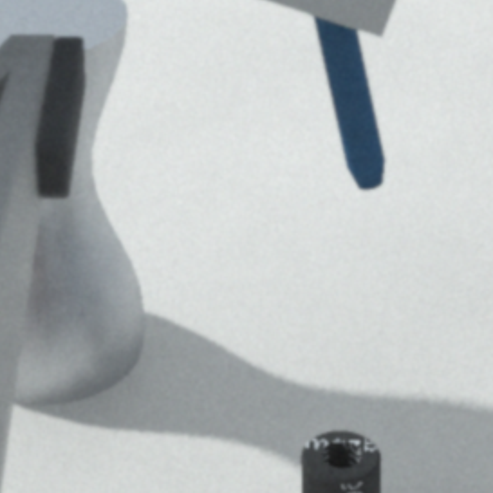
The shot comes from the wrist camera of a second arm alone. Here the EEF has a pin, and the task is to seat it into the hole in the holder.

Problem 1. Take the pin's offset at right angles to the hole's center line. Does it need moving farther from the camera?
No.

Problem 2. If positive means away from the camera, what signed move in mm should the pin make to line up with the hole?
-1.9 mm

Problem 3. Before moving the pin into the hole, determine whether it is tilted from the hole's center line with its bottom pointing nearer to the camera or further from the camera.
nearer

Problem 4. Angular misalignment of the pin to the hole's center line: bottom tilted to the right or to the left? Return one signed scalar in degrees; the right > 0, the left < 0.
11.7

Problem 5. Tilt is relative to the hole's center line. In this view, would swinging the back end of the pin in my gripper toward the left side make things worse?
Yes
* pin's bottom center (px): (370, 184)
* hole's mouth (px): (341, 454)
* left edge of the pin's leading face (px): (357, 186)
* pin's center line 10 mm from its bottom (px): (351, 98)
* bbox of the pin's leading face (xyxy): [357, 177, 383, 190]
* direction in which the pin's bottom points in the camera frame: [0.22, 0.92, 0.32]
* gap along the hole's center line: 34.6 mm
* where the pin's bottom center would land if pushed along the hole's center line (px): (367, 444)
